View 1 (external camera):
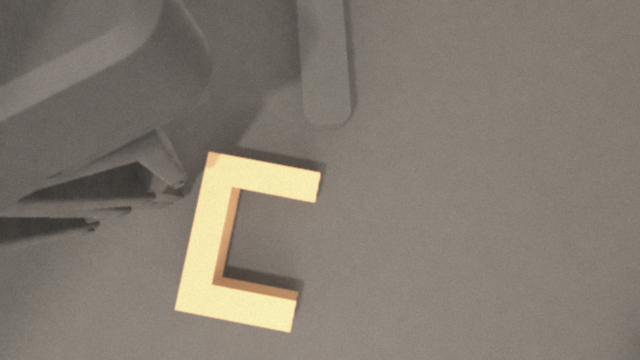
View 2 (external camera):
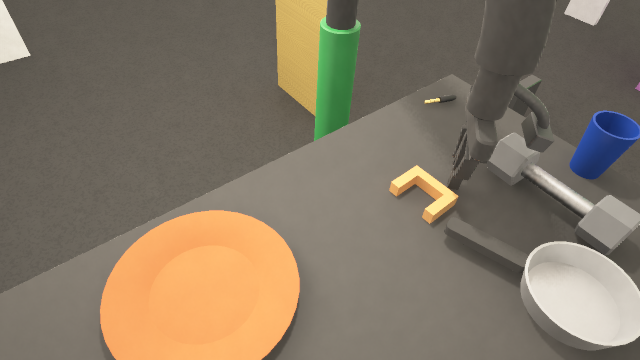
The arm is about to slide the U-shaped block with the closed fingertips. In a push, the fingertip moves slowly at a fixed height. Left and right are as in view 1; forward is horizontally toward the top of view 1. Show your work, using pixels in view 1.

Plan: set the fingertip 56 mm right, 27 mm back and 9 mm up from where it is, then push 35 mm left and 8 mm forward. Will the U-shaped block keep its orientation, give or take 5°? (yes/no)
Center of mass: [240, 236]
Path: [271, 244] to [201, 227]
The line of the push goes through the center of mass.
That leaves almost no lever to turn it.
Answer: yes
